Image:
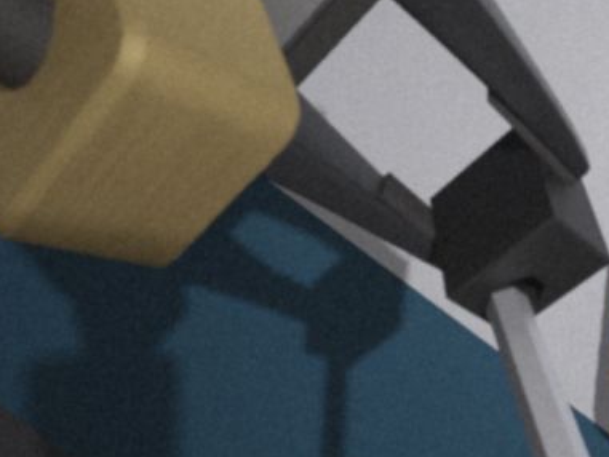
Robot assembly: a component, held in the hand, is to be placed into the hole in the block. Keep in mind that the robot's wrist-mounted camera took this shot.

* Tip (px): (505, 301)
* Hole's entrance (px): (524, 290)
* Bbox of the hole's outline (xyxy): [503, 275, 545, 305]
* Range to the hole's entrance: 16.5 cm
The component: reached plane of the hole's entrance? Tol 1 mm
Yes
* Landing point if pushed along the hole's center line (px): (505, 298)
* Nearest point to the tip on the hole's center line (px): (525, 293)
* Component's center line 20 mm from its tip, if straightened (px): (522, 372)
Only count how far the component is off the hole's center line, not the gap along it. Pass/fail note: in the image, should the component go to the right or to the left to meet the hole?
To the right
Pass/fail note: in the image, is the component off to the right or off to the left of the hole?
Off to the left
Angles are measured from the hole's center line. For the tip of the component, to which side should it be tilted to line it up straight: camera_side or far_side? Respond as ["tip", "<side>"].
["tip", "camera_side"]
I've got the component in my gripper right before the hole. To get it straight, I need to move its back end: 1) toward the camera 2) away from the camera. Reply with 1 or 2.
2
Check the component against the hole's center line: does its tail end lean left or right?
Right
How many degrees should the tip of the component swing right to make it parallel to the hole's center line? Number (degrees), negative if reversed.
5
